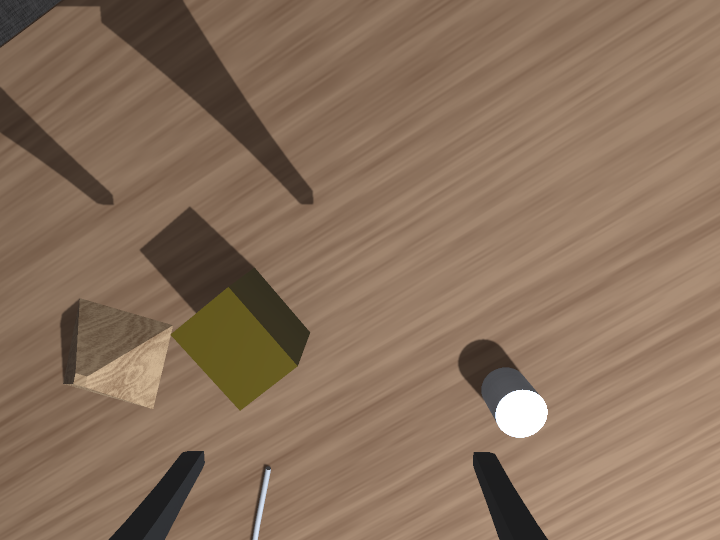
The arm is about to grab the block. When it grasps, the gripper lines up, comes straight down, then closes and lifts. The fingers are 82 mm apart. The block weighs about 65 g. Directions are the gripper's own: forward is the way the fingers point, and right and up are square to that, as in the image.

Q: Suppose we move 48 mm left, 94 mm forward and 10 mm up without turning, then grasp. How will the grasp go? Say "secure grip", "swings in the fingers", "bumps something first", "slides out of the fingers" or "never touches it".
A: secure grip

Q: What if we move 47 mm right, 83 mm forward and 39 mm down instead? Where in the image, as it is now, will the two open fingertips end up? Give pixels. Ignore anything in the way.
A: (360, 429) and (524, 430)

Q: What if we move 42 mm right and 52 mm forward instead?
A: (348, 384) and (545, 384)

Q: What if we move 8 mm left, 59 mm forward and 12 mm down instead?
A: (233, 403) and (421, 404)
